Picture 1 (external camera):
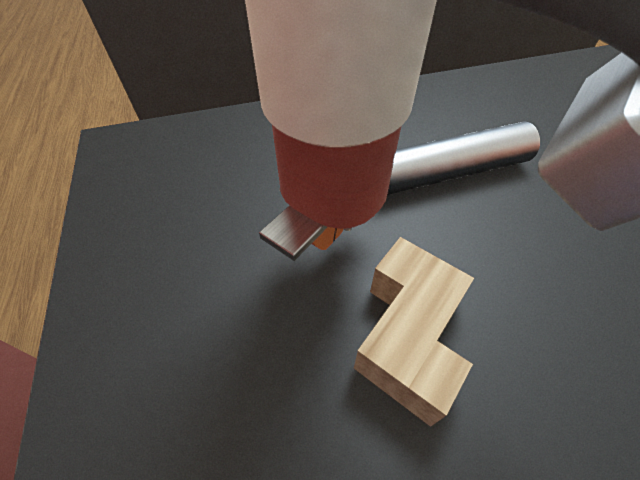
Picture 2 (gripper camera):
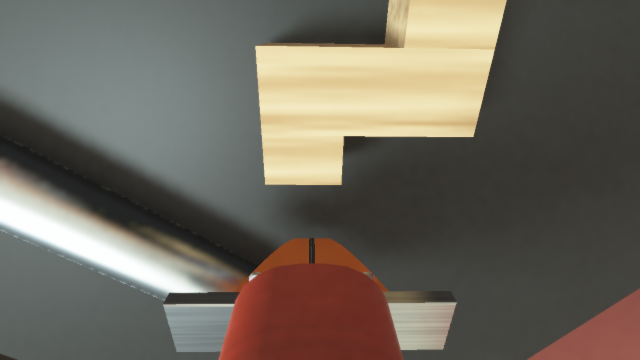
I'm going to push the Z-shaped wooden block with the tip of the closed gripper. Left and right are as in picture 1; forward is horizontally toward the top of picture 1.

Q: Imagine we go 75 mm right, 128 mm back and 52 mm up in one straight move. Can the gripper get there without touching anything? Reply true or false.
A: false
